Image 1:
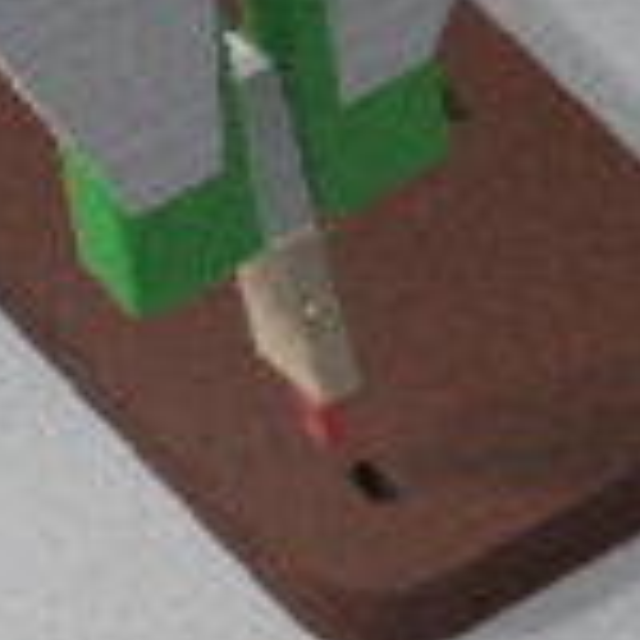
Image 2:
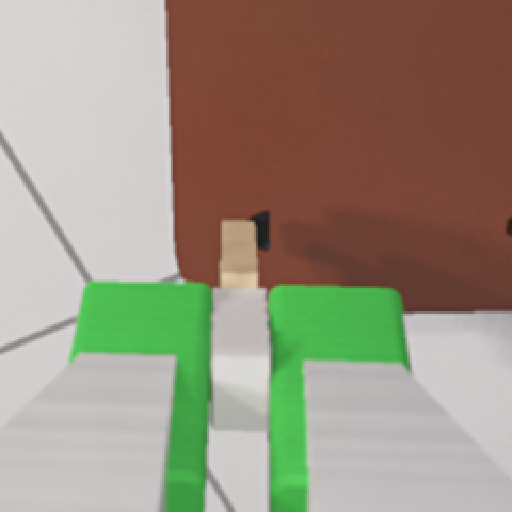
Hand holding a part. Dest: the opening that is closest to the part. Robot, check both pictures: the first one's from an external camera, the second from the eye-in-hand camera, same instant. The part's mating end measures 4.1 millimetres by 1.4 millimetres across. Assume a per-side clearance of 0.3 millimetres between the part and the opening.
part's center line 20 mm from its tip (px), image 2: (239, 333)
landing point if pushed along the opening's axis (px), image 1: (332, 486)
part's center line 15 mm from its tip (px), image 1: (278, 254)
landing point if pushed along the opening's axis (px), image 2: (235, 218)
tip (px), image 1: (326, 436)
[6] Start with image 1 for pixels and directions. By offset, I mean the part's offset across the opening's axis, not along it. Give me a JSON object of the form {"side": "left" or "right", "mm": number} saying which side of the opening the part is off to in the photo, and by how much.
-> {"side": "left", "mm": 3}
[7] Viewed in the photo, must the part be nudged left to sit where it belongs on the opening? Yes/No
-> No
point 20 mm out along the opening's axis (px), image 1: (350, 274)
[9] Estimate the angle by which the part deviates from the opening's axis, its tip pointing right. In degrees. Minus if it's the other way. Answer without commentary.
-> 7
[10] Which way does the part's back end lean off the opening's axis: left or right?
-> left
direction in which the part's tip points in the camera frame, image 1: [0.24, 0.82, 0.51]
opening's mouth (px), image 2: (260, 231)
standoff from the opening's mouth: 5 mm
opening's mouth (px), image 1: (373, 483)
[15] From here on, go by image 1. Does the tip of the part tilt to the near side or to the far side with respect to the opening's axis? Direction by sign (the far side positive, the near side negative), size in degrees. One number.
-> -11
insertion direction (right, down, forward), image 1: [0.12, 0.72, 0.68]
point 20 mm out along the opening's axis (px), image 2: (268, 362)
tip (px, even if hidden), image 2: (236, 246)
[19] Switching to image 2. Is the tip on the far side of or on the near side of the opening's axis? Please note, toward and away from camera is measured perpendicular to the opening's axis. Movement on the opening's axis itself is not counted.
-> near side
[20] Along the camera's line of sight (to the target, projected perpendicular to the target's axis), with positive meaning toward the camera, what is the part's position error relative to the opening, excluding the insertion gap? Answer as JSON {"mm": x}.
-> {"mm": 2}
